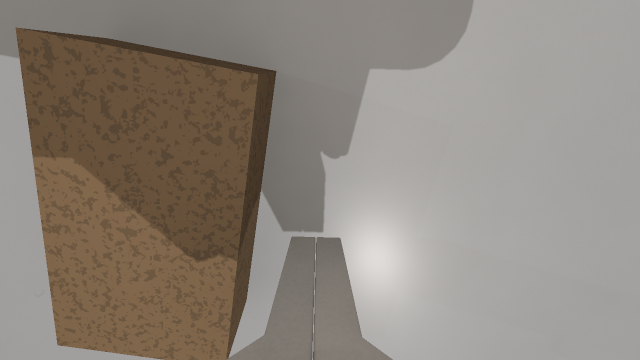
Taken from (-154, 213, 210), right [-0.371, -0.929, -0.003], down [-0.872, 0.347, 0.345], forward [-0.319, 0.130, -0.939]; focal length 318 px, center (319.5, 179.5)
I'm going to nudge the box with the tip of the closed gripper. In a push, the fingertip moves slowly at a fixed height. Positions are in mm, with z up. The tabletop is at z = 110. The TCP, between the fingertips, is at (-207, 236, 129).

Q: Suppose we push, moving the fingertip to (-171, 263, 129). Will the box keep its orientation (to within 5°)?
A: No.

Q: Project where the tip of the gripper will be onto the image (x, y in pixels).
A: (173, 197)

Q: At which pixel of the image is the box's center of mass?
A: (167, 207)

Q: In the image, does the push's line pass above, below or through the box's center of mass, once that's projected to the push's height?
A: Above it
